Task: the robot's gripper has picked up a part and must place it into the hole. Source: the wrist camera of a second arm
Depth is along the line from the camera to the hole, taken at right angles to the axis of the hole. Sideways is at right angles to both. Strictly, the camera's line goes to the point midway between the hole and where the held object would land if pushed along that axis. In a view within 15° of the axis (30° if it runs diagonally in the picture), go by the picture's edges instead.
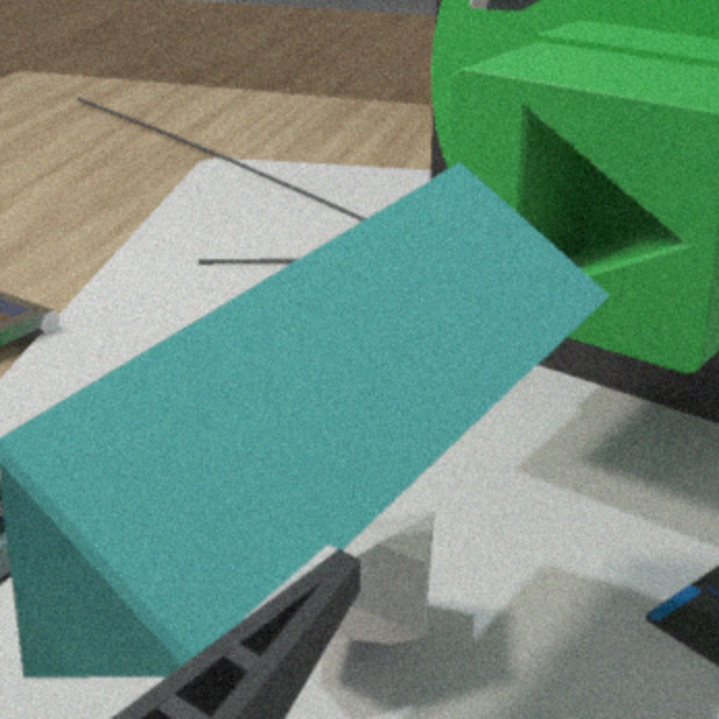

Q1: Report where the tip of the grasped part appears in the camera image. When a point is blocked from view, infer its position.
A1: (506, 263)
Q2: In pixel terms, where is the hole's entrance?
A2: (571, 217)
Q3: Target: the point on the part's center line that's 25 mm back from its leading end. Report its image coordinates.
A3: (451, 305)
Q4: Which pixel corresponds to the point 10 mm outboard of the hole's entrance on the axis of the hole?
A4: (551, 228)
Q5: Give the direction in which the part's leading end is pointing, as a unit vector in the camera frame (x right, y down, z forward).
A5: [0.56, -0.32, 0.76]
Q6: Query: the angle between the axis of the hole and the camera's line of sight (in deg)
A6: 32
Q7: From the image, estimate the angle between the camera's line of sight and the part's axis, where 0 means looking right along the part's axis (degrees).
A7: 35
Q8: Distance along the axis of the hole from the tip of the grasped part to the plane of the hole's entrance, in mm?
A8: 31.3 mm
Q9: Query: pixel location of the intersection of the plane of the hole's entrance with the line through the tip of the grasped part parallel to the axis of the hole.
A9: (571, 223)
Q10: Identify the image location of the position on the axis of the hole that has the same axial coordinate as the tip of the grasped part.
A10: (506, 255)
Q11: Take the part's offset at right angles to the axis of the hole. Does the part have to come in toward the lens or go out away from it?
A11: in
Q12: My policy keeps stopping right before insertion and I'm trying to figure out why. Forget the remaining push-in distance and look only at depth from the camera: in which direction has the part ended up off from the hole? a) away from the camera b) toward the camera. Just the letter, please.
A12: a
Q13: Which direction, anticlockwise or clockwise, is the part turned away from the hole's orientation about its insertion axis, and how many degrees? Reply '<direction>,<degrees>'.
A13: clockwise,2
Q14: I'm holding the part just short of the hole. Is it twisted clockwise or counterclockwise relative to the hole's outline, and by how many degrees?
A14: Clockwise, 2 degrees.
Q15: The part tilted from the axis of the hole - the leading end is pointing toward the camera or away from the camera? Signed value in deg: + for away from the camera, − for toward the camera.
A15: +1
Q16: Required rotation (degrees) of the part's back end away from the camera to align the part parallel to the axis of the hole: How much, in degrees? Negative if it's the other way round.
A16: +1
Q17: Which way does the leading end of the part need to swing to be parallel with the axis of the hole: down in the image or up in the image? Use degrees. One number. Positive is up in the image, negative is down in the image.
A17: -4
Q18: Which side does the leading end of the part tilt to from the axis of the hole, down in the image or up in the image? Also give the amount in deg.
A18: 4° up
